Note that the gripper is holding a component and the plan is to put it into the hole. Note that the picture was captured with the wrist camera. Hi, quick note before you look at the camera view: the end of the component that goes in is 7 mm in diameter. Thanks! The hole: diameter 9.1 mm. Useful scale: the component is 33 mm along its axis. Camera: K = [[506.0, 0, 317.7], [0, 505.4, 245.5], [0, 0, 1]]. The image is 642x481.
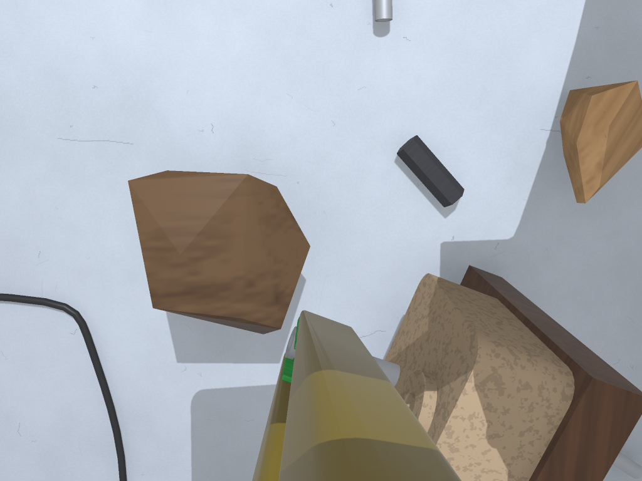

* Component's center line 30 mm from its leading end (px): [301, 345]

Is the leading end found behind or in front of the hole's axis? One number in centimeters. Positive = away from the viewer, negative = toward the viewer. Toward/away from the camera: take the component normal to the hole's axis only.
-0.30

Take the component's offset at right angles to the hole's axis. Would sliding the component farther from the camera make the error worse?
No
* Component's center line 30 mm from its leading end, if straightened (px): [301, 343]
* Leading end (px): [394, 376]
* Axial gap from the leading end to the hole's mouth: 0.76 cm

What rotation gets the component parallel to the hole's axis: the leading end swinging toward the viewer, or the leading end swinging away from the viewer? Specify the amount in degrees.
Toward, 2°
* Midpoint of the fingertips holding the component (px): [317, 341]
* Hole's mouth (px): [408, 406]
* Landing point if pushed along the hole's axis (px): [418, 384]
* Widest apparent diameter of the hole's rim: 31 px
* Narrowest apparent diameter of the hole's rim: 10 px
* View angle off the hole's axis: 70°
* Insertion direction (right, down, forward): [0.93, 0.35, 0.08]
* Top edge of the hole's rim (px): [412, 391]
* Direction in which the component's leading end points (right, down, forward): [0.93, 0.33, 0.13]
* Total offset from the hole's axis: 0.77 cm
